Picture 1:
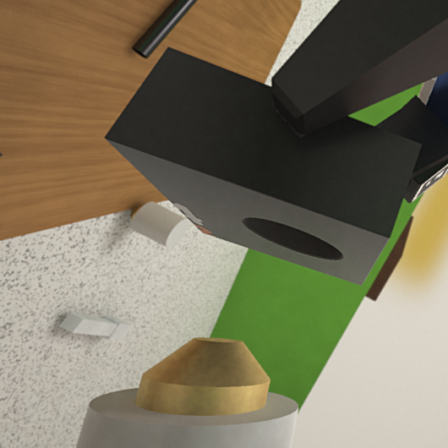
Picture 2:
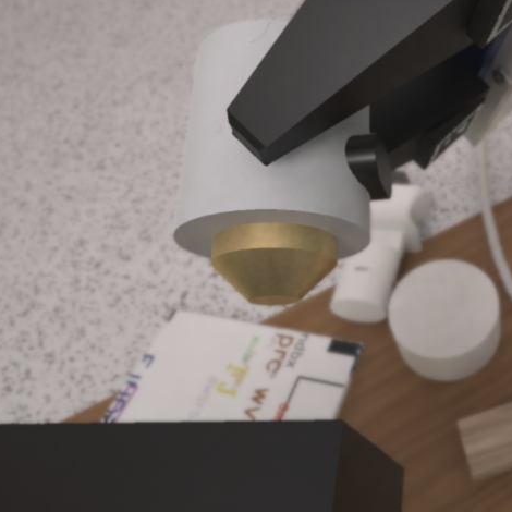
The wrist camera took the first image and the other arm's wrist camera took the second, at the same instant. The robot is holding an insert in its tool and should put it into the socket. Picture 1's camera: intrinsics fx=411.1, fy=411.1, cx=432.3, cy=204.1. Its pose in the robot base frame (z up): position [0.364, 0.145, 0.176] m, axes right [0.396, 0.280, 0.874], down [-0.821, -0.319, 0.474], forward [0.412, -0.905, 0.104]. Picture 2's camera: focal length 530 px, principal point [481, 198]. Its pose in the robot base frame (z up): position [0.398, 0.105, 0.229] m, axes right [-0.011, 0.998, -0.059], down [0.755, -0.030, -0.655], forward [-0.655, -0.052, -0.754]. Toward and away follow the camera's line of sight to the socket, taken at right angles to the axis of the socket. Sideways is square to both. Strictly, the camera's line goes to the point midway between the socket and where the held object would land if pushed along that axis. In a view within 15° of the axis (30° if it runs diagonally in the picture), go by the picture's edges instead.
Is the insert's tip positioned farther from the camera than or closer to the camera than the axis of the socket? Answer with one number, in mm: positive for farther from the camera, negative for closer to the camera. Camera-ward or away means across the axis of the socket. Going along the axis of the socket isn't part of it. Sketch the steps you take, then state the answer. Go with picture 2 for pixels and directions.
Picture 2: leading end at [274, 300], socket at [187, 446]
Picture 1: leading end at [218, 339], socket at [294, 240]
Let g be the gap along the axis, d the offset away from picture 2's camera, and s the offset to the right in picture 2
s ≈ 6.1 mm
In picture 2 it looks 19.2 mm out along the axis: 0.99 g - 0.12 d = 19.2
In picture 1 it looks -4.3 mm across the axis (right is positive): -0.82 d - 0.57 s = -4.3
Solving: g = 19.5 mm, d = 1.0 mm
Final answer: 1.0
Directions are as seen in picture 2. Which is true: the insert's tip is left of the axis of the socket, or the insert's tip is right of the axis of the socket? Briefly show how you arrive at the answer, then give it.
Leading end at [274, 300], socket at [187, 446]
Gap along the axis ≈ 19.4 mm
Pushed straight in, it lands at [242, 450]
Its miss has a component of 55.4 px right
Scale that way ≈ 9.05 px/mm
Offset = 55.4 / 9.05 = 6.1 mm
Final answer: Right
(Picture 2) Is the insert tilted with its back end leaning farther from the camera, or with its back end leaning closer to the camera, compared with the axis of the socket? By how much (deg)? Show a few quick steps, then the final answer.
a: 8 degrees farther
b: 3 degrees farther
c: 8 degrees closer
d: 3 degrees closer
Leading end at [274, 300]
20 mm back along its center line: [281, 173]
If it were straight, that would be at [299, 185]
The difference has a component of 9.4 px closer to the camera
At about 3.38 px/mm, that's 9.4 / 3.38 = 2.8 mm
Its back end leans asin(2.8 / 20) = 8° that way, so its leading end points farther from the camera
Final answer: c
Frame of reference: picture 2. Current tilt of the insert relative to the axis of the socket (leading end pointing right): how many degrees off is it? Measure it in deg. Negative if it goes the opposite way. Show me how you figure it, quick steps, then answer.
Leading end at [274, 300]
20 mm back along its center line: [281, 173]
If it were straight, that would be at [299, 185]
The difference has a component of 20.6 px left
At about 6.64 px/mm, that's 20.6 / 6.64 = 3.1 mm
Its back end leans asin(3.1 / 20) = 9° that way, so its leading end points right
Final answer: 9
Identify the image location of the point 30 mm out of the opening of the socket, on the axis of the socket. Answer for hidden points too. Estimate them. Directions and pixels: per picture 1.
[217, 415]
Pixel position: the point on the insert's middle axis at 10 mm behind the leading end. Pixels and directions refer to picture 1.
[201, 410]
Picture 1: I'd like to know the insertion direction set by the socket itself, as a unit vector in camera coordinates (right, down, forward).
[0.27, -0.88, 0.38]
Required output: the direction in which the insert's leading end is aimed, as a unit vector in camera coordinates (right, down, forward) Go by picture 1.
[0.10, -0.95, 0.28]
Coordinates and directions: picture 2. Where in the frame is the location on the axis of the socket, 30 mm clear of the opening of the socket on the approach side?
[246, 224]
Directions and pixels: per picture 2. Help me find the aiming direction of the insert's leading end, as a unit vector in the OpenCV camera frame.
[0.09, 0.93, -0.37]
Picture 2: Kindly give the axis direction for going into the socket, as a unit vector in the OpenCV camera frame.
[0.01, 0.84, -0.54]
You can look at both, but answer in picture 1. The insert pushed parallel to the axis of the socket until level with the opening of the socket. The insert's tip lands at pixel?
[271, 226]
